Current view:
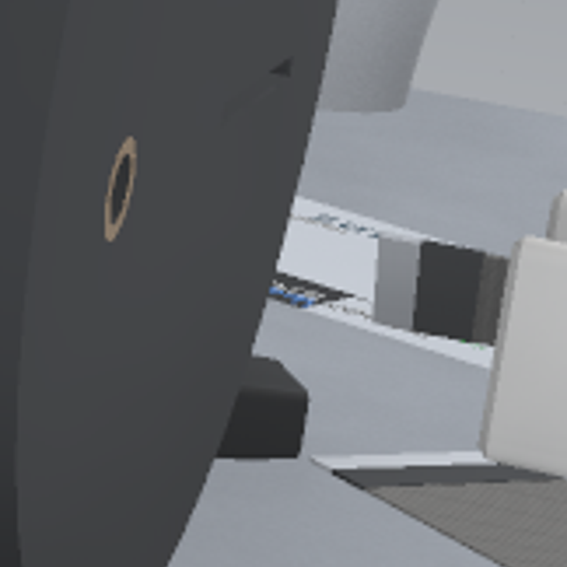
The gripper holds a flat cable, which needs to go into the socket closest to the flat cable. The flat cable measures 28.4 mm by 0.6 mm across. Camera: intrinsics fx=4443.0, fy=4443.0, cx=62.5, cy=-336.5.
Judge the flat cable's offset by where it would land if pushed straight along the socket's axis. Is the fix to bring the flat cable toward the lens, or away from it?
Toward the lens, 9.4 mm.
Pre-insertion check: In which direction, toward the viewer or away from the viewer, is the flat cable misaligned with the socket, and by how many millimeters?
Away from the viewer, 9.4 mm
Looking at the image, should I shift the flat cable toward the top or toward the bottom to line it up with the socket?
Shift it toward the top of the image.
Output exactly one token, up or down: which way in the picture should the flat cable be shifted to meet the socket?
up
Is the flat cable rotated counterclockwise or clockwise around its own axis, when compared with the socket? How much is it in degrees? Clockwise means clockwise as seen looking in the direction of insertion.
clockwise, 30°
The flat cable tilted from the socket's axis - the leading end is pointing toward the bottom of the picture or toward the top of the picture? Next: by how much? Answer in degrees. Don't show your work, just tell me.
down, 1°
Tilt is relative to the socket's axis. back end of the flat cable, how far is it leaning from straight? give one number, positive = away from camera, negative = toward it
+7°
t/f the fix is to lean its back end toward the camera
true
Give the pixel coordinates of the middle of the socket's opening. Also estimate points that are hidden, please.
(257, 90)
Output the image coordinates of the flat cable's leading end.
(375, 278)
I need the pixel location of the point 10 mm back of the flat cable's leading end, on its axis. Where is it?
(477, 298)
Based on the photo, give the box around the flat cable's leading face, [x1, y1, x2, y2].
[372, 232, 379, 321]
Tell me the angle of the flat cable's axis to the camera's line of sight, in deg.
88°
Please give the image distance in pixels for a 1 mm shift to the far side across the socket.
2.0
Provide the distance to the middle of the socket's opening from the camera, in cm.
42.9 cm
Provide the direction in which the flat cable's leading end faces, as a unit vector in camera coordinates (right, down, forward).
[-0.98, -0.18, 0.13]
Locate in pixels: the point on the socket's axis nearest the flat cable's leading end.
(392, 119)
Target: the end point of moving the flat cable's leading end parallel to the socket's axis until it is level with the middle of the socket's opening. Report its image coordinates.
(243, 249)
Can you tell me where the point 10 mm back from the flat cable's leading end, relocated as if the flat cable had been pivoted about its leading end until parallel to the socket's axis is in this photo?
(476, 300)
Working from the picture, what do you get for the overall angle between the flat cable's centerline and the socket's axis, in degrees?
7°
